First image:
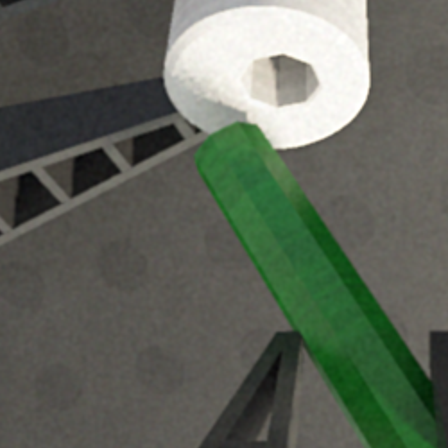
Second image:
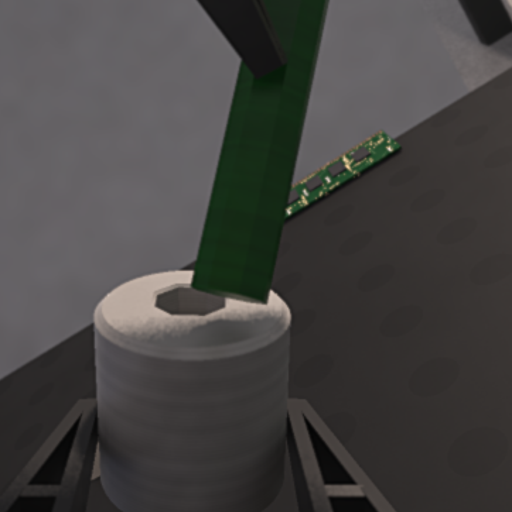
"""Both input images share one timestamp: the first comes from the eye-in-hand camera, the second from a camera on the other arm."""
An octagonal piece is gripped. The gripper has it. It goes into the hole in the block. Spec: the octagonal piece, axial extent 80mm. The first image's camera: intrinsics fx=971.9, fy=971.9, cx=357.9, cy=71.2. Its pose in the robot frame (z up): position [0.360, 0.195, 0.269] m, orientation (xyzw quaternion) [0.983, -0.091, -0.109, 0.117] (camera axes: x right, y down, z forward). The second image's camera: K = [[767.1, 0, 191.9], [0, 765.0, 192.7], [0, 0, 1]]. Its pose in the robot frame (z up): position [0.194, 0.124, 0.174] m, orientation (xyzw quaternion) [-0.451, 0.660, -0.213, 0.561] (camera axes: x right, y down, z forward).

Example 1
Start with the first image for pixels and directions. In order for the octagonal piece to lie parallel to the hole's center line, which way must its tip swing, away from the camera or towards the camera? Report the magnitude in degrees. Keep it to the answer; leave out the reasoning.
0 deg
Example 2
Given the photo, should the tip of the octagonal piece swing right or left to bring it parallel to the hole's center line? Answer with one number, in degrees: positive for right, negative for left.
30
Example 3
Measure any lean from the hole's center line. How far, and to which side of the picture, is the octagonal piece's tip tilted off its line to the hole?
30° to the left
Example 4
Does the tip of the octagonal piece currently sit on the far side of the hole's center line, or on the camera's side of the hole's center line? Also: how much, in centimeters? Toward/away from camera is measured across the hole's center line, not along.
far side, 1.02 cm
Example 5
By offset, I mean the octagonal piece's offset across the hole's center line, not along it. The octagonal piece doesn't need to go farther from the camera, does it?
No, it doesn't.
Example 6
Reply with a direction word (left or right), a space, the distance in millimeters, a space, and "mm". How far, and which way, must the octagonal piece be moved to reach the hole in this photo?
right 7.6 mm
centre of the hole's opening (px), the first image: x=280, y=83
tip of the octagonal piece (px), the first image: x=228, y=148
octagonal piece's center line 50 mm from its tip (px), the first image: x=392, y=406
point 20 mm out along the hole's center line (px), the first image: x=275, y=183
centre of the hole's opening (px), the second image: x=190, y=298
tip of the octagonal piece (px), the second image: x=228, y=295
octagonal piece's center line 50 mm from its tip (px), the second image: x=291, y=4
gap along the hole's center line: 0.56 cm
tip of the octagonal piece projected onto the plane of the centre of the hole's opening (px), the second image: x=228, y=328
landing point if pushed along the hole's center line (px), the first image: x=230, y=122
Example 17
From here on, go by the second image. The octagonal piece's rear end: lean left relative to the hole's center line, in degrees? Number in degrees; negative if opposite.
-12
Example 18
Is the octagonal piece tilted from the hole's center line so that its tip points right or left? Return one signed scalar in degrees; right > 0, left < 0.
-12
